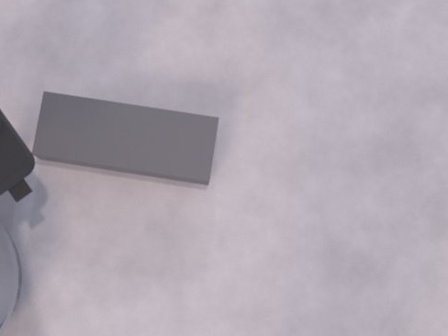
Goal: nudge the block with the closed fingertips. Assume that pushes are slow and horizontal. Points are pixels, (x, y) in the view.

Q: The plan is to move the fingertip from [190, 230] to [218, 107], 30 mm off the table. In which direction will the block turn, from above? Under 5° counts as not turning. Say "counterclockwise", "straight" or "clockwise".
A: counterclockwise
